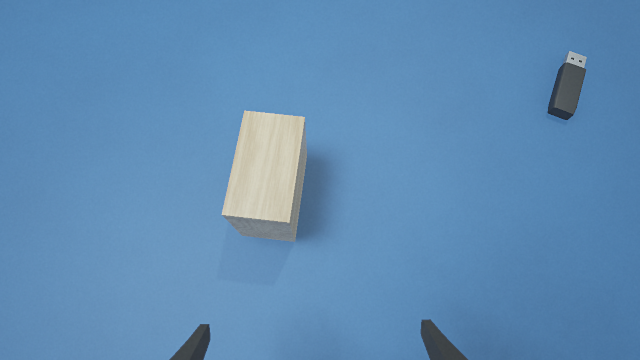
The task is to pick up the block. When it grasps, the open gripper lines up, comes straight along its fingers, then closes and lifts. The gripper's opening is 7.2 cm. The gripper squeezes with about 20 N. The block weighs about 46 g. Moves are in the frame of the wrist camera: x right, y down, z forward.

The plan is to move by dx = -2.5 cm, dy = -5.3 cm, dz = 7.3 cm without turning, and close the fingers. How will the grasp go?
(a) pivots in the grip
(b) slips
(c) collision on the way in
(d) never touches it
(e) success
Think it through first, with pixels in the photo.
Open fingertips: (204, 176) and (336, 174)
Their height above the table: 2.0 cm
Way in: clear.
The fingers overlap it by 3.4 cm from their tips.
Width at the pads: 3.3 cm
Once gripped, the pads press on it head-on.
Weight: about 46 g
Center of mass: (271, 180)
The pads can hold that.
Answer: e

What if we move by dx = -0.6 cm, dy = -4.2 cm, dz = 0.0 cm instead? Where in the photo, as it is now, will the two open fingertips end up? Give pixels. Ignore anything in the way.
(193, 207) and (404, 204)

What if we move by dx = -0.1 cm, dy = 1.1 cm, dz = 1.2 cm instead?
(217, 346) and (410, 341)
